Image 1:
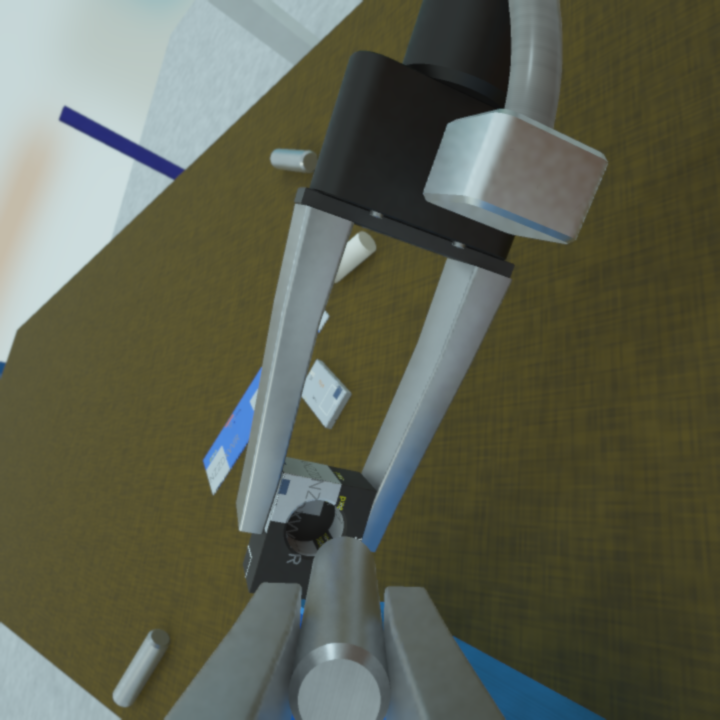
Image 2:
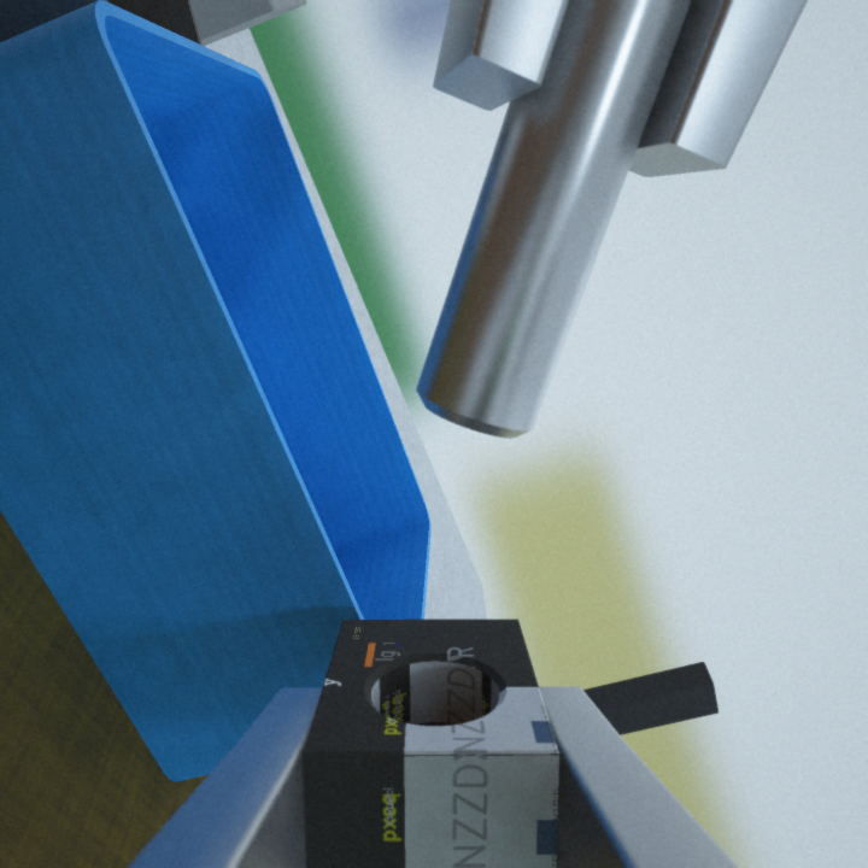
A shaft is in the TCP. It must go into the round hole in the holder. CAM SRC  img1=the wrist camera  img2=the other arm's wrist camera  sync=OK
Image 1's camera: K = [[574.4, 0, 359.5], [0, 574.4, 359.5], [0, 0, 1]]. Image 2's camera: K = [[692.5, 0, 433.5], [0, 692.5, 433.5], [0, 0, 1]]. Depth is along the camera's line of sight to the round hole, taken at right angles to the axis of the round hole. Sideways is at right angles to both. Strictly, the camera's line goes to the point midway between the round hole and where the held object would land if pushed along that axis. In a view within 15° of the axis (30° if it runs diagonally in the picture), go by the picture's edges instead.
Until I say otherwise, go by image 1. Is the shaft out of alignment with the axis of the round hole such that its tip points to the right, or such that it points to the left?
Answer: Right

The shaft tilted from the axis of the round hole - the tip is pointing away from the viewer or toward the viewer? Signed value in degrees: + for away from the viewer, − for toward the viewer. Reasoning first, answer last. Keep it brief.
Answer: Tip at (344, 565)
50 mm back along its center line: (341, 645)
If it were straight, that would be at (403, 672)
The difference has a component of 49.4 px toward the viewer
At about 3.74 px/mm, that's 49.4 / 3.74 = 13.2 mm
Its back end leans asin(13.2 / 50) = 15° that way, so its tip points away from the viewer
Answer: +15

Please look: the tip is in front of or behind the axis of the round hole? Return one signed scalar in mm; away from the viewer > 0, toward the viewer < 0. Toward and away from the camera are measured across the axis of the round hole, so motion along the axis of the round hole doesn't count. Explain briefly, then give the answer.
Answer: Image 1: tip at (344, 565), round hole at (315, 529)
Image 2: tip at (470, 420), round hole at (435, 686)
Let g be the gap along the axis, d the offset away from image 1's camera, and s the offset to the right in image 1
s ≈ 2.5 mm
In image 1 it looks 13.8 mm out along the axis: 0.47 g + 0.88 d - 0.01 s = 13.8
In image 2 it looks 39.2 mm out along the axis: 0.88 g + 0.35 d - 0.33 s = 39.2
Solving: g = 49.8 mm, d = -10.9 mm
Answer: -10.9

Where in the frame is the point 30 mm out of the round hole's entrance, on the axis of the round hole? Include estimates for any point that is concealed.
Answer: (335, 566)

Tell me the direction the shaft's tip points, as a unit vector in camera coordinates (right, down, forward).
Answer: [-0.02, 0.01, 1.00]

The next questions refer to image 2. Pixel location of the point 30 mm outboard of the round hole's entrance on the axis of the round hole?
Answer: (435, 526)

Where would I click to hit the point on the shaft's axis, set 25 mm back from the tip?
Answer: (524, 264)

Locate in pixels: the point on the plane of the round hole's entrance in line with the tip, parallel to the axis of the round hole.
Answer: (469, 715)

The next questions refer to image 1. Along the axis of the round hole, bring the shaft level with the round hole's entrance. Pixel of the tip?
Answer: (309, 504)
